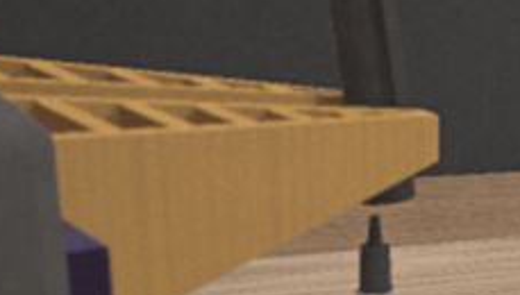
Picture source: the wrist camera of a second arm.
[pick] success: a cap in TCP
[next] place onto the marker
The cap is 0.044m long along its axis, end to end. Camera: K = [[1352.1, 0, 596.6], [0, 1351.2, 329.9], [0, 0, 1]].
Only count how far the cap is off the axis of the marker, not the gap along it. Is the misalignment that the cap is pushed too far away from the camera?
No
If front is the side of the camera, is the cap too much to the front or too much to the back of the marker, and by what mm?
Too much to the front, 3.6 mm.
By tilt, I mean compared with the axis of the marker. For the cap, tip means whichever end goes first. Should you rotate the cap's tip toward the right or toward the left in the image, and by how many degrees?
Toward the left, 8°
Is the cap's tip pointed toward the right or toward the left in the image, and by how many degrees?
Toward the right, 8°
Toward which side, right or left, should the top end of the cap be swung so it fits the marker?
right
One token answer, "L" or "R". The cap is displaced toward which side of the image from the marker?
R
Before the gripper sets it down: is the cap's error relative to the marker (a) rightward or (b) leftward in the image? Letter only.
a
